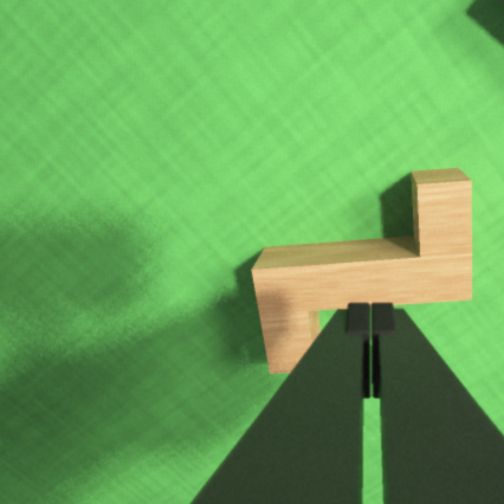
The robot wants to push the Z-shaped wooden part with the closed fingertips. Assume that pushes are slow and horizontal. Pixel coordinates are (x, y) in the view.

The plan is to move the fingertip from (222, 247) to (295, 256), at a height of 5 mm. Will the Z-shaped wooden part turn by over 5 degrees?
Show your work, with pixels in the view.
In the view, it goes mostly right.
The center of mass is at (363, 271). Projected to the push's height, it's at (363, 263).
The push's line passes through the center of mass.
Pushing right, through the center of mass, slides it with almost no turn.
Answer: No
